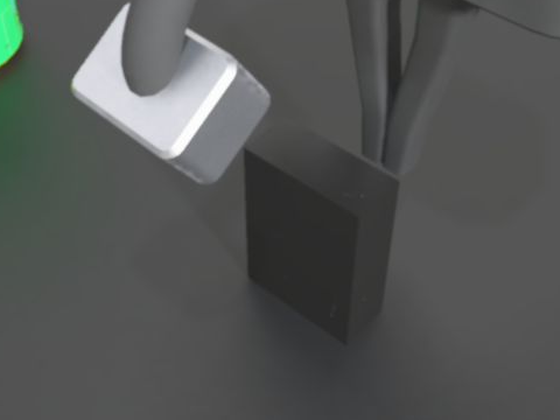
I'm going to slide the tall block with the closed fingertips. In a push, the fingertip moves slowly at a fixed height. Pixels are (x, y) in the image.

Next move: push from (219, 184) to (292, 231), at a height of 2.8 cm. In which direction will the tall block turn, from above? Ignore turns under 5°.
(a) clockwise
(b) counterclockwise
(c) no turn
c
